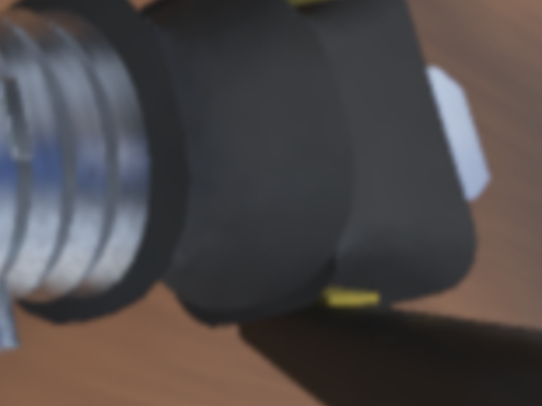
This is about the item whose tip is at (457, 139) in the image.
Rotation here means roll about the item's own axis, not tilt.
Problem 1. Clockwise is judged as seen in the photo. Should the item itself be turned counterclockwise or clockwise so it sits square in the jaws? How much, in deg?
Clockwise, 16°
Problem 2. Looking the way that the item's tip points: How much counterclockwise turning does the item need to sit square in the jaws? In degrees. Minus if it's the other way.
-16
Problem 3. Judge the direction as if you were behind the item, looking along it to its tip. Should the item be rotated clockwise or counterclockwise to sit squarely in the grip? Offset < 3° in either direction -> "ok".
Clockwise
